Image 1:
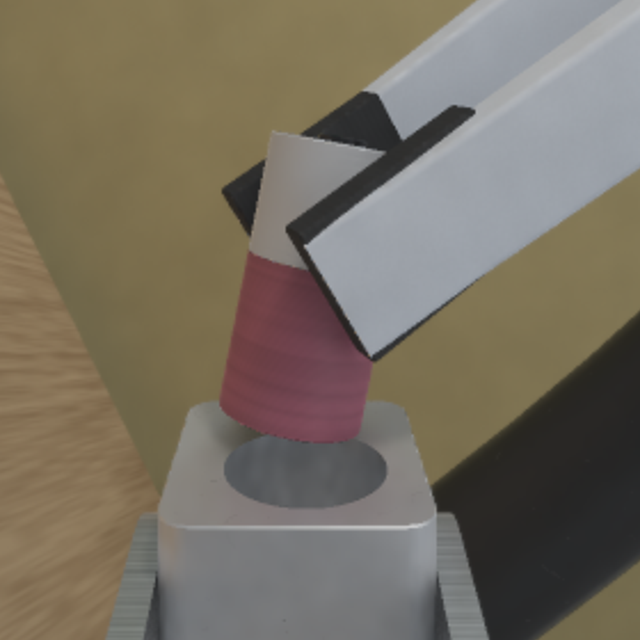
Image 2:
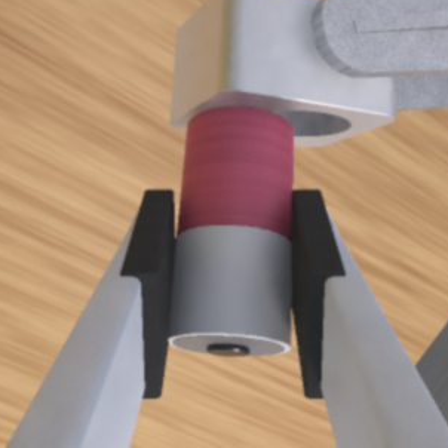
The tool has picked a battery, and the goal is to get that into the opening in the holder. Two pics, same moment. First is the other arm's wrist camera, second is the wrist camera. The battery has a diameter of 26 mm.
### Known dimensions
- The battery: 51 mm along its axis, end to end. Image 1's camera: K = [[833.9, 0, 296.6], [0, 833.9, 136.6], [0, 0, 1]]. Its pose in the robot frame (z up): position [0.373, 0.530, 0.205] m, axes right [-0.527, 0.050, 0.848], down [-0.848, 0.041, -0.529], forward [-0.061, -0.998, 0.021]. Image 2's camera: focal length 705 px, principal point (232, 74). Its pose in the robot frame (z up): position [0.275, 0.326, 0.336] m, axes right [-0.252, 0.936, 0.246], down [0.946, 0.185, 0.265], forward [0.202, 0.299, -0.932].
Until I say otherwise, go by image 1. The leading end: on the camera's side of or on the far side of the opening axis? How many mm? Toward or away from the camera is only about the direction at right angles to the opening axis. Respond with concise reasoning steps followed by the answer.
Image 1: leading end at (289, 415), opening at (305, 466)
Image 2: leading end at (240, 129), opening at (296, 124)
Let g be the gap along the axis, d the offset away from image 1's camera, and s the offset to the right in image 1
s ≈ -2.8 mm
In image 1 it looks 8.5 mm out along the axis: 0.9 g + 0.44 d = 8.5
In image 2 it looks -13.6 mm across the axis (right is positive): -0.89 d + 0.46 s = -13.6
Solving: g = 2.7 mm, d = 13.8 mm
Final answer: 13.8 mm to the far side

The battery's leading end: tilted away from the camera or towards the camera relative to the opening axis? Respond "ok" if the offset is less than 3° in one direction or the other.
Towards

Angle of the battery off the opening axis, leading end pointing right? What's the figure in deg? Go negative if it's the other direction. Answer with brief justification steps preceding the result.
Leading end at (289, 415)
50 mm back along its center line: (342, 144)
If it were straight, that would be at (288, 140)
The difference has a component of 53.8 px right
At about 5.6 px/mm, that's 53.8 / 5.6 = 9.6 mm
Its rear end leans asin(9.6 / 50) = 11° that way, so its leading end points left
Final answer: -11
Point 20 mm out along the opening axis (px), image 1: (305, 347)
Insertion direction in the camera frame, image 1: [0.00, 1.00, 0.08]
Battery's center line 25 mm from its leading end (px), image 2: (234, 229)
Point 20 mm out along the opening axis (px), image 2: (294, 205)
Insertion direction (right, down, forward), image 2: [0.05, -0.95, 0.31]
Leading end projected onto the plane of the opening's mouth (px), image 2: (240, 119)
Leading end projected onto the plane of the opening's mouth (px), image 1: (289, 429)

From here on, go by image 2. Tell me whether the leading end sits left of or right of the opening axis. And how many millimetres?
13.7 mm left

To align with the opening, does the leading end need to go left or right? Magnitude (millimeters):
13.7 mm right
